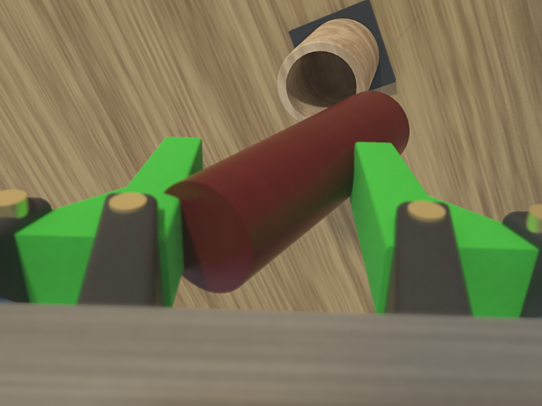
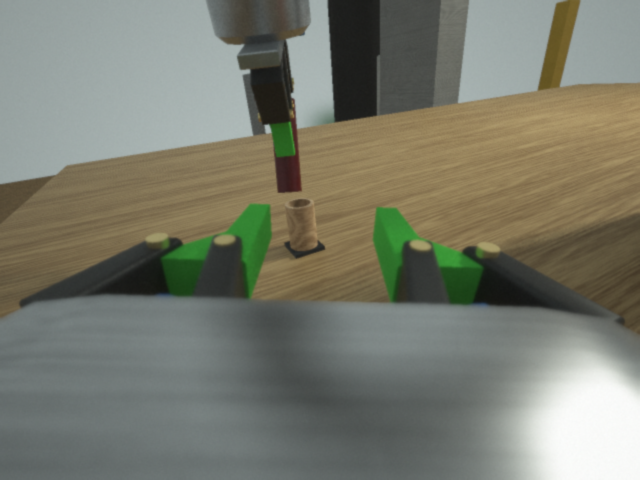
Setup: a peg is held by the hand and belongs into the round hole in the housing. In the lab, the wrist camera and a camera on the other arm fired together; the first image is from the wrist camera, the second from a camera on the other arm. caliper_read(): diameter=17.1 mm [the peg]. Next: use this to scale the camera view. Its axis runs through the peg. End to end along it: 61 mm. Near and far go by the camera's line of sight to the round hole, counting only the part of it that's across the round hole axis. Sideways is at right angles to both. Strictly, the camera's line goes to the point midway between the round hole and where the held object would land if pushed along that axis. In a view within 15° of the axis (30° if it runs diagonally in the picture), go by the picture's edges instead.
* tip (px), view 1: (372, 128)
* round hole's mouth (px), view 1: (320, 87)
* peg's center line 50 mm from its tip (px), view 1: (244, 211)
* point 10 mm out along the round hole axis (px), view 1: (313, 98)
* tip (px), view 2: (289, 192)
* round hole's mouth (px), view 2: (299, 203)
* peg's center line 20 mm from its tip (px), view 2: (287, 162)
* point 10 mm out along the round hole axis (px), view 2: (297, 190)
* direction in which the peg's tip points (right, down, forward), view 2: [0.07, 0.98, 0.17]
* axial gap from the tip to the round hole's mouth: 14.0 mm
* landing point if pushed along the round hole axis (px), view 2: (292, 210)
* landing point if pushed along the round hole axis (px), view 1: (377, 110)
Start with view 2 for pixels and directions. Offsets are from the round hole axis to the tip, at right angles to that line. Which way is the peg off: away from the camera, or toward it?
toward
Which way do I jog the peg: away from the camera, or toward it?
away
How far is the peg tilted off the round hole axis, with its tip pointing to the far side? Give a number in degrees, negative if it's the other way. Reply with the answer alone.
-17
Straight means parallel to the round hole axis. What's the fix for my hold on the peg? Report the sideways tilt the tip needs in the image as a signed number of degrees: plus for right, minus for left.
3°
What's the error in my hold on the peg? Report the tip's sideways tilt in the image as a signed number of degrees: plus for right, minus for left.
-3°
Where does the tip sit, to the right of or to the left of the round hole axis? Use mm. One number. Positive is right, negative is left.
-5.6
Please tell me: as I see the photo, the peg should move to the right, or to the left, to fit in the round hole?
To the right
